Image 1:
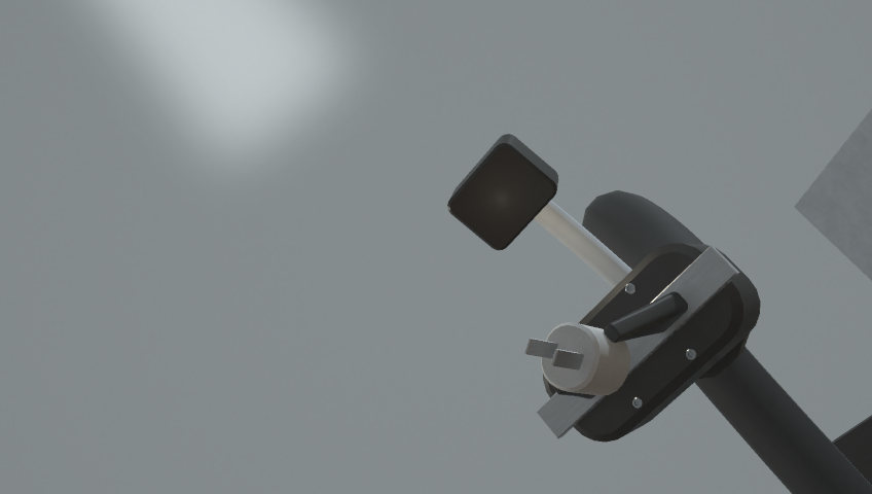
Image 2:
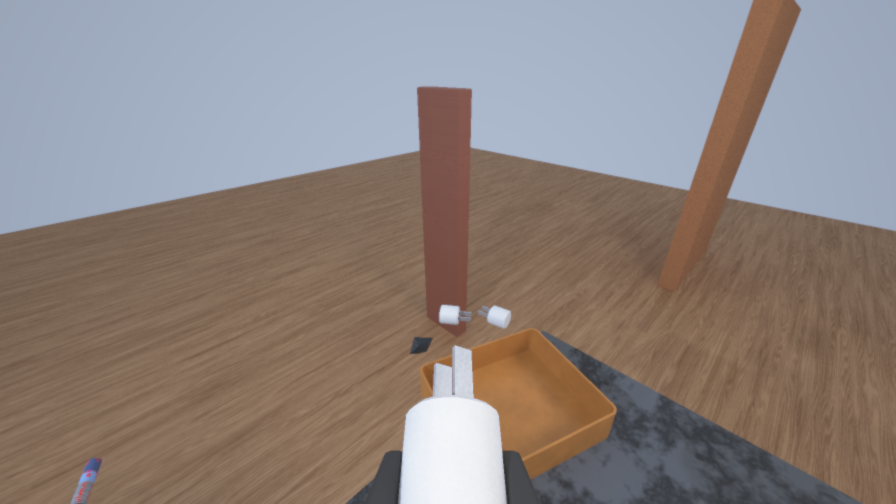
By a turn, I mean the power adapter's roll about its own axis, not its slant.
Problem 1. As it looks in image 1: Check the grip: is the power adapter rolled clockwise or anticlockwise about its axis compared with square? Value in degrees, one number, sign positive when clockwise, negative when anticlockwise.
-30
